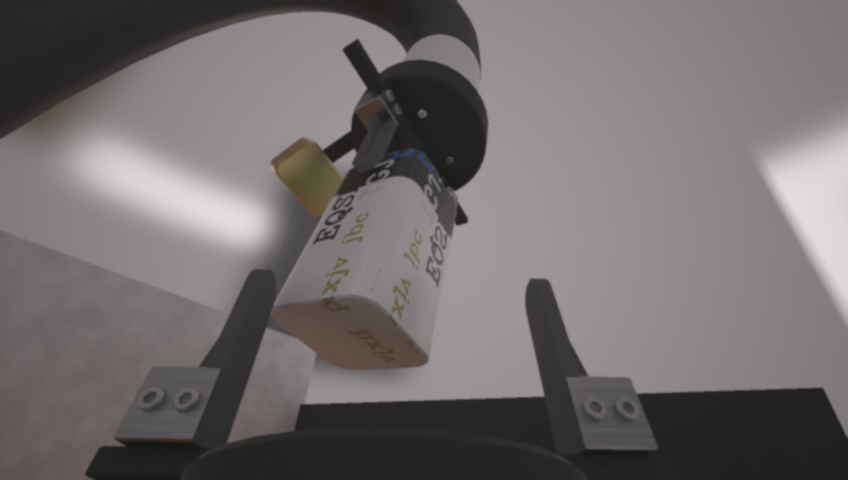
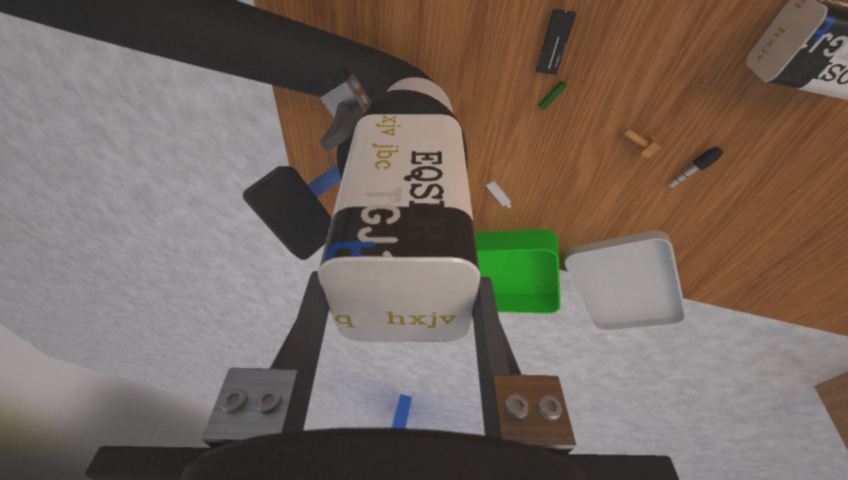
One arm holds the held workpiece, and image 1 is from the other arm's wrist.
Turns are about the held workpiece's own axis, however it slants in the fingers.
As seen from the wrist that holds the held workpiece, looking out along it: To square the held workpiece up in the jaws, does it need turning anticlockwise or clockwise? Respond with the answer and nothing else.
clockwise
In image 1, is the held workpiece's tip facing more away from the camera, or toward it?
toward
